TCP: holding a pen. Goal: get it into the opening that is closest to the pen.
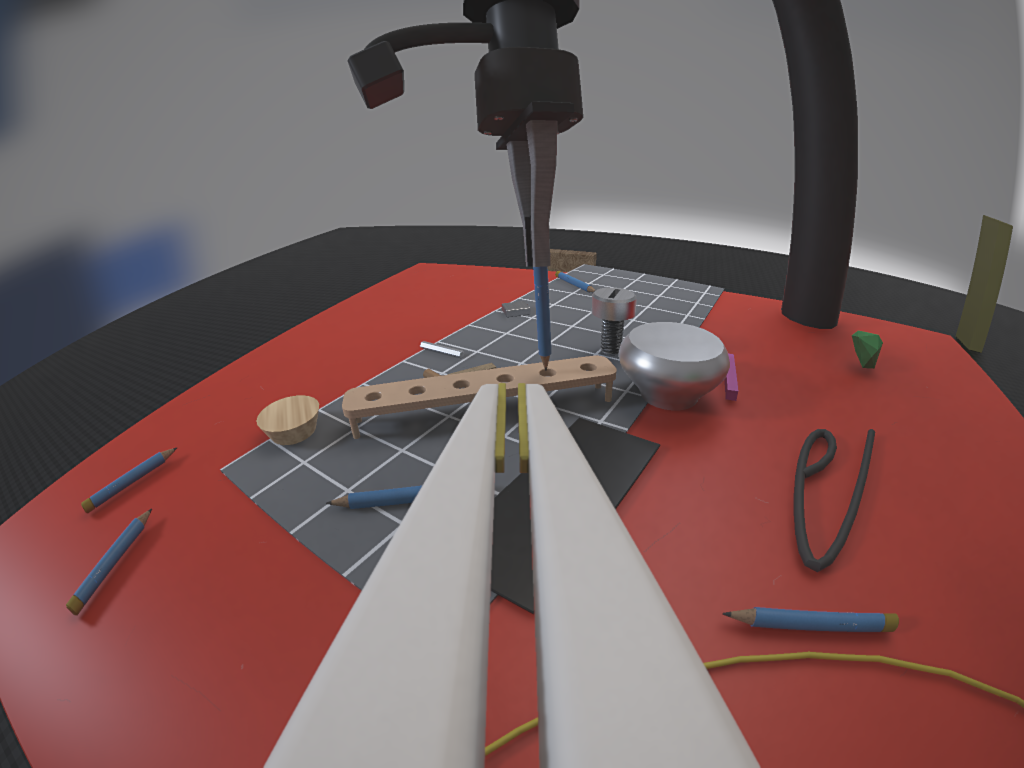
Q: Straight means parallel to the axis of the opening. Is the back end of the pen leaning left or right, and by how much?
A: Left, 2°
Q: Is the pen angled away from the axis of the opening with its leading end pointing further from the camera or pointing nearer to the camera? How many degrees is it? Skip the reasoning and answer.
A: 6° further
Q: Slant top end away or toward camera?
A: away
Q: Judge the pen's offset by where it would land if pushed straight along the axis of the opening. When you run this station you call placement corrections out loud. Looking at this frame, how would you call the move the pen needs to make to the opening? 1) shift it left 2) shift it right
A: 2
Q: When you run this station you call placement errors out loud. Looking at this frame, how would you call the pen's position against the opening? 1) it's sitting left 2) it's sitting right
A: 1
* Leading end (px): (545, 370)
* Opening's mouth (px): (547, 372)
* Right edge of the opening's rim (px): (556, 372)
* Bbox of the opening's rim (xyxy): [539, 368, 556, 376]
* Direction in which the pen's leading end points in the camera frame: [0.08, 0.82, 0.57]
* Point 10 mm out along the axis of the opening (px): (547, 359)
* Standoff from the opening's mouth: 2 mm
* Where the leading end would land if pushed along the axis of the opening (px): (545, 372)
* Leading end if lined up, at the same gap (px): (547, 370)
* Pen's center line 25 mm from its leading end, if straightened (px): (545, 337)
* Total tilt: 6°
